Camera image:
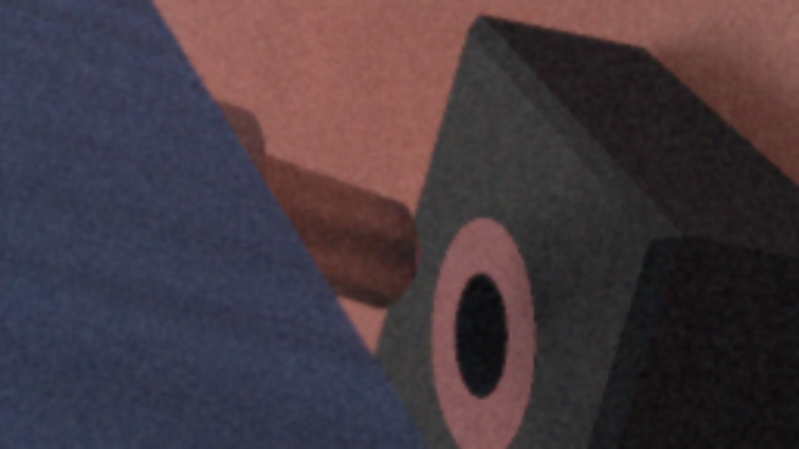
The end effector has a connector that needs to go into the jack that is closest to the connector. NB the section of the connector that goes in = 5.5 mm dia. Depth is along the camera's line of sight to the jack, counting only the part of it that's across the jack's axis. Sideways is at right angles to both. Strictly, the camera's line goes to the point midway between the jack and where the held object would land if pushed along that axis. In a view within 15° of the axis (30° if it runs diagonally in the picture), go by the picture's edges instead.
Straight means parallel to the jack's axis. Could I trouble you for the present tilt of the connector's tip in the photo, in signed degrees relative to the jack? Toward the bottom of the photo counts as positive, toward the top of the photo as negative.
+7°
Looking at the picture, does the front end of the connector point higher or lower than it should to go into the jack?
lower
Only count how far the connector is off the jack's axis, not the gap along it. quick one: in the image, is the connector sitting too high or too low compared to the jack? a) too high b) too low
a
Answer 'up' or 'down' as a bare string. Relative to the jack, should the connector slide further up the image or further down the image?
down
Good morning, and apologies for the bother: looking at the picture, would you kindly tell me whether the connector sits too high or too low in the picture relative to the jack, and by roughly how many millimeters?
Too high, by 3.0 mm
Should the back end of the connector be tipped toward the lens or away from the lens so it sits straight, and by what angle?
Away from the lens, 8°
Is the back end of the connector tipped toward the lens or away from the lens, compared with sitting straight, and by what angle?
Toward the lens, 8°
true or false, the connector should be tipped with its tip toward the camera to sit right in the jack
true
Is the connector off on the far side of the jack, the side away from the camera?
No
